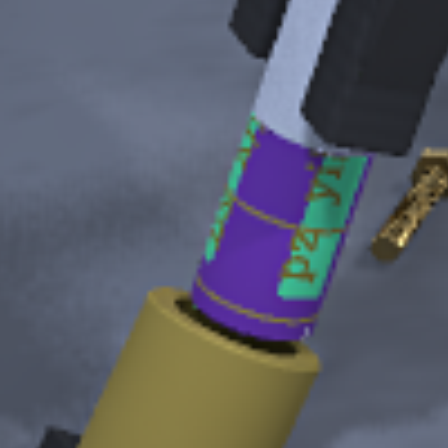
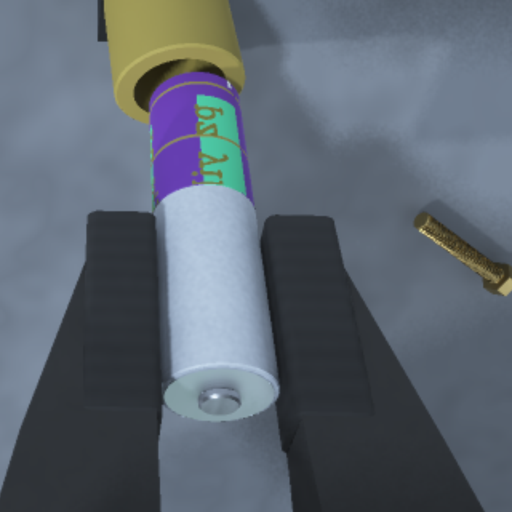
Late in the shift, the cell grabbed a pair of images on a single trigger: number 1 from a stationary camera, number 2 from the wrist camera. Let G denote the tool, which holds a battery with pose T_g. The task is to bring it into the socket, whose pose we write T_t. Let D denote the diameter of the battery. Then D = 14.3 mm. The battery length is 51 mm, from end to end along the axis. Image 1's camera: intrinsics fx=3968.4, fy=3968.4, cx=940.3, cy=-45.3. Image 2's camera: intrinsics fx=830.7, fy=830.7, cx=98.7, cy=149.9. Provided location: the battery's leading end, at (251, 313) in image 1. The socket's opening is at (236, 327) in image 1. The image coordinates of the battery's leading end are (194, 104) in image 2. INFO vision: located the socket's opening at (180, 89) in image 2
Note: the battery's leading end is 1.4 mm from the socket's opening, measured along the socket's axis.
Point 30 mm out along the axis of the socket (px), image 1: (348, 83)
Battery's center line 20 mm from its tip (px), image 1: (306, 153)
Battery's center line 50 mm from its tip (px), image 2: (219, 396)
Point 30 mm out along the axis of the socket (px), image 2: (209, 260)
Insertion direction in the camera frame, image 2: [-0.08, -0.83, 0.56]
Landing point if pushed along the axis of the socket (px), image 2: (192, 97)
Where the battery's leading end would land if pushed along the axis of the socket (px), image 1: (246, 325)
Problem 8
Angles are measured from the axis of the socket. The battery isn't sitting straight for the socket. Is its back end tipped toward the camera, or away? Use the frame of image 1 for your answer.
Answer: Toward
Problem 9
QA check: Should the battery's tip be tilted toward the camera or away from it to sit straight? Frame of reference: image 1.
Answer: The tip should be tilted 10° toward the camera.
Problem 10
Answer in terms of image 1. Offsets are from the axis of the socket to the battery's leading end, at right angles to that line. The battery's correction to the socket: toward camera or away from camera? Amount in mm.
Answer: Toward camera, 3.1 mm.
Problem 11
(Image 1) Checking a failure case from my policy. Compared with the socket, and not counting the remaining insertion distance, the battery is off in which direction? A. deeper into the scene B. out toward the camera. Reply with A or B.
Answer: A
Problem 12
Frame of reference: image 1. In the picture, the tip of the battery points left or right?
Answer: right
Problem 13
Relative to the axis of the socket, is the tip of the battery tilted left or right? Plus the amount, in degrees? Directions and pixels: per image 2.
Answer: Right, 4 degrees
